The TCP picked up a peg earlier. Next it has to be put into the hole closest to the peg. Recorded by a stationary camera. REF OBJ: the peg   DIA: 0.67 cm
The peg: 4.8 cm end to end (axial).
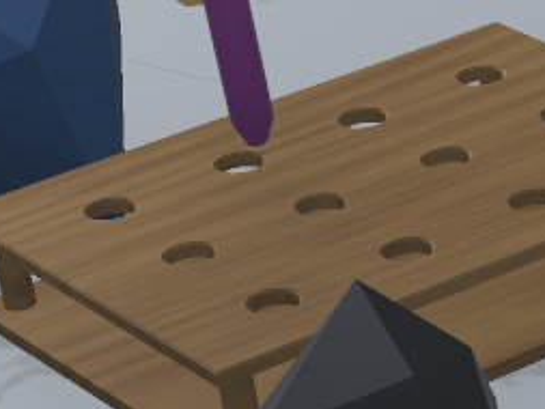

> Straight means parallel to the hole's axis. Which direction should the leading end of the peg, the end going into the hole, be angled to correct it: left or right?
left
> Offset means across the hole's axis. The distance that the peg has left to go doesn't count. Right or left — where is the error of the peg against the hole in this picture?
Right
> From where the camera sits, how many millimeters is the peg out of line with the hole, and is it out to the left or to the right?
3.1 mm, to the right
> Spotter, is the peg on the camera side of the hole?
No
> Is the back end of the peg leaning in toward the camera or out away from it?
toward
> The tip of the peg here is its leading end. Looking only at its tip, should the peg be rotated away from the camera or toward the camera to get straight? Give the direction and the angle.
Toward the camera, 8°
